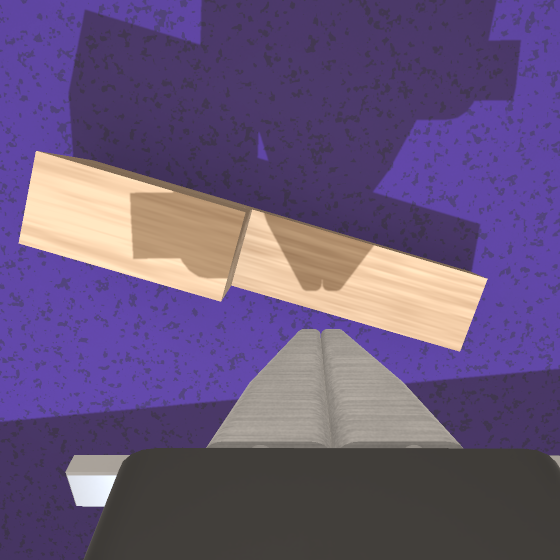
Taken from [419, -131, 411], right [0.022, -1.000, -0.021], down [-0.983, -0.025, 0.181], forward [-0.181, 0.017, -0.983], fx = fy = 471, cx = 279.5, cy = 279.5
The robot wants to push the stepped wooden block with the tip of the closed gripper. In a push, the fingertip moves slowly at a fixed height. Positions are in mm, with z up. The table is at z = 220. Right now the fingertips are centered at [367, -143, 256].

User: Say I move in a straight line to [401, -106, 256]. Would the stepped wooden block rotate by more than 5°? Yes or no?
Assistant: No
